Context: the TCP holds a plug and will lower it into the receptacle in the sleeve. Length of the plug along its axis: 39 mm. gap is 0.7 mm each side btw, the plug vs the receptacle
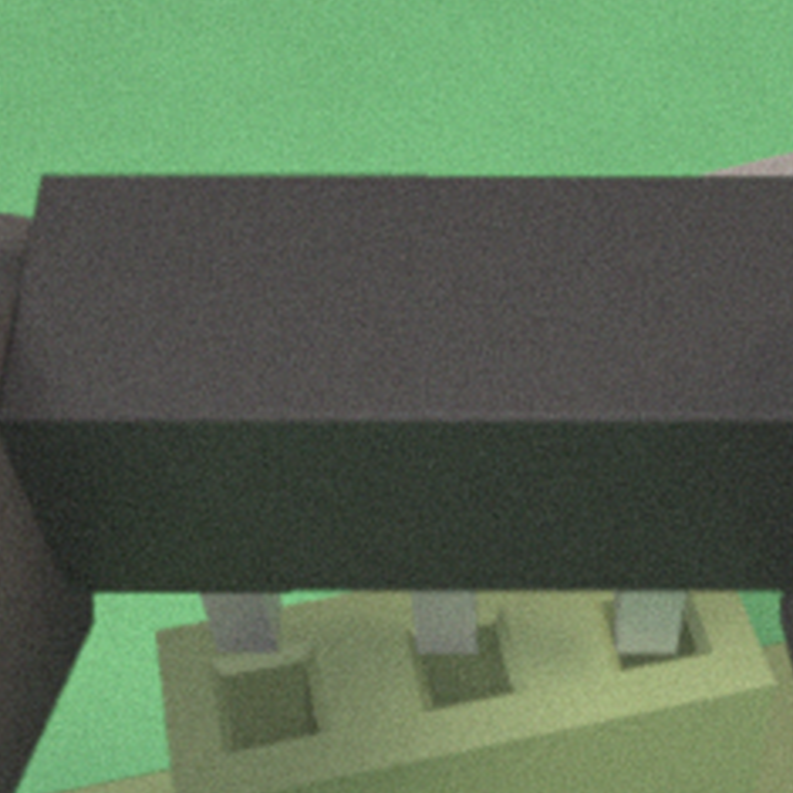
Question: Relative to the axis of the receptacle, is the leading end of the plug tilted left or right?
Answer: Right

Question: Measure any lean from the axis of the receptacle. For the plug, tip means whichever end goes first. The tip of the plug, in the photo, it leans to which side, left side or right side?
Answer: right

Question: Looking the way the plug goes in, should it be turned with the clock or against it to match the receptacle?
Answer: Against it

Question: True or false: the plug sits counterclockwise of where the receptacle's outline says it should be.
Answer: False.

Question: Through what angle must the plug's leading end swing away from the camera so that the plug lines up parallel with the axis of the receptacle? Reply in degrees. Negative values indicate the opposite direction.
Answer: -14

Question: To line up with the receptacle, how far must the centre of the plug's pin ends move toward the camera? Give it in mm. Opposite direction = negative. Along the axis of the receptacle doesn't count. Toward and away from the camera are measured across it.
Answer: 0.2
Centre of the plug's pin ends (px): [447, 624]
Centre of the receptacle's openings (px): [464, 657]
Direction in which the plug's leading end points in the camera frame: [-0.01, 0.65, 0.76]
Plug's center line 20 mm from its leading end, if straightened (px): [456, 398]
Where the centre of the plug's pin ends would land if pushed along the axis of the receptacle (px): [446, 653]
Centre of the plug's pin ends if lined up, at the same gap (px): [465, 627]
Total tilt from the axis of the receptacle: 14°
